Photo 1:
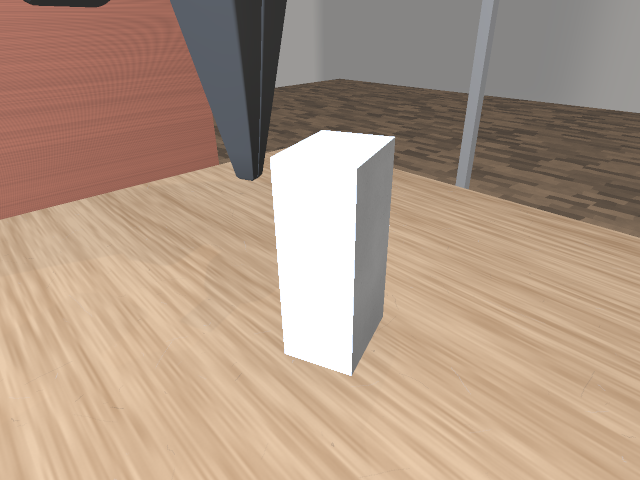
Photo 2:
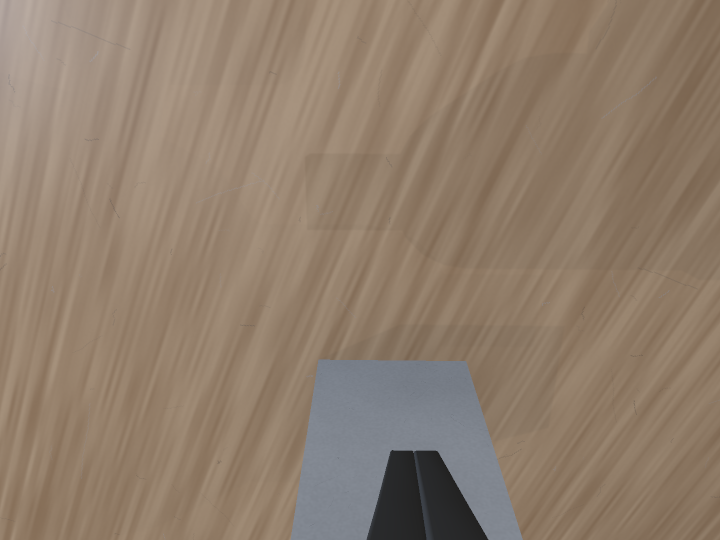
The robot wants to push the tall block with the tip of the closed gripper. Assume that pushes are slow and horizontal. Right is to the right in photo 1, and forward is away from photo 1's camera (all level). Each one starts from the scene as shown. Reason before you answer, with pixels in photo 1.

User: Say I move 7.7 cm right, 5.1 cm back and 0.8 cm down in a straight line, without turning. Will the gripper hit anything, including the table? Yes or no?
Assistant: Path of the gripper's tip: (249, 177) to (465, 250)
Height above the table: 7.2 cm to 6.4 cm
After 1.8 cm, a finger hits the tall block at (303, 140).
Answer: Yes

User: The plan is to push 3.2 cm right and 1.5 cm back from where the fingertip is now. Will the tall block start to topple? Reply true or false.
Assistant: Center of mass: (336, 251)
Path: (249, 177) to (324, 189)
The push is 7.2 cm up, and the edge of the base is 1.6 cm past the center of mass.
Tipping takes table friction over about 0.2, and most tables have more.
Answer: true

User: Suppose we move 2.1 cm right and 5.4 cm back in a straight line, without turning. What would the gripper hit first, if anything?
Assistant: Path of the gripper's tip: (249, 177) to (292, 236)
Height above the table: 7.2 cm to 7.2 cm
After 2.4 cm, a finger hits the tall block at (275, 154).
Answer: The tall block
